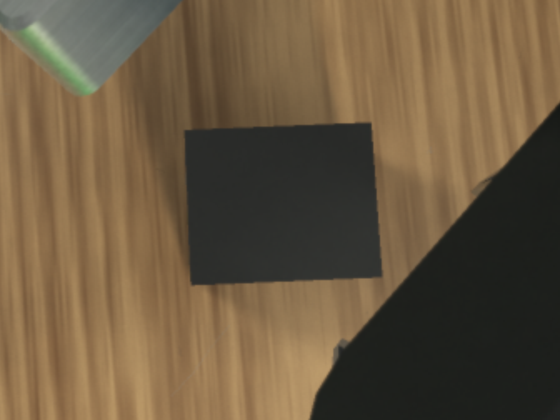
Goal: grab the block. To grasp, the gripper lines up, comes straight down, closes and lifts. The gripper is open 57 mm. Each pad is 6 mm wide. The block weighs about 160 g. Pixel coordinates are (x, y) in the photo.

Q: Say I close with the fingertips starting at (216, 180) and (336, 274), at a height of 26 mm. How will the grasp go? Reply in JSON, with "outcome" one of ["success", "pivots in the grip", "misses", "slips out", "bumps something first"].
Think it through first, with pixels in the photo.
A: Way in: a finger hits the block at (346, 278).
Answer: {"outcome": "bumps something first"}
